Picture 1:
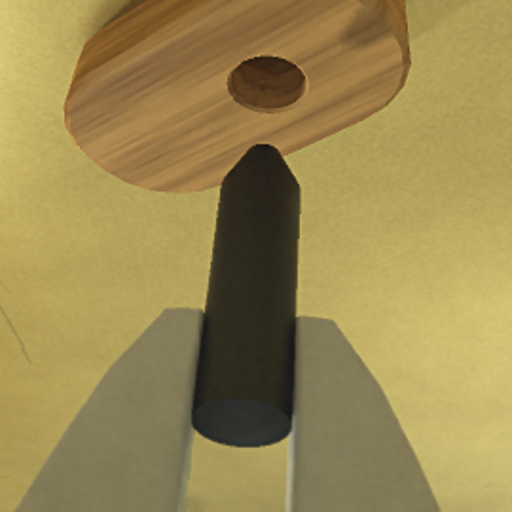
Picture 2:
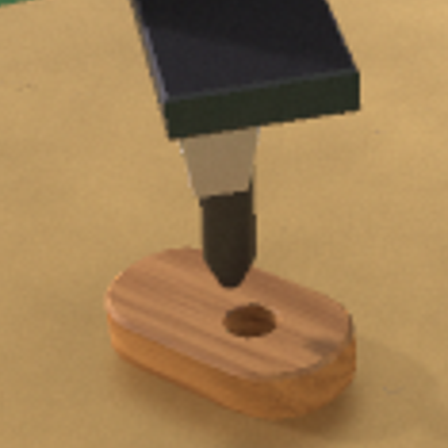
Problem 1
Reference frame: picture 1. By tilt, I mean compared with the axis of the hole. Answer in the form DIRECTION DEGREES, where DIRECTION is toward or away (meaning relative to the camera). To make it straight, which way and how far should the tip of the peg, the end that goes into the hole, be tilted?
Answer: toward 3
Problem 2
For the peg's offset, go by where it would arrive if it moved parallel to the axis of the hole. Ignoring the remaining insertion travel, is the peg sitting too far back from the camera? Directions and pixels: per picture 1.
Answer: Yes.
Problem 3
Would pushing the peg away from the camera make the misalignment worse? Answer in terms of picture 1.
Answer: Yes
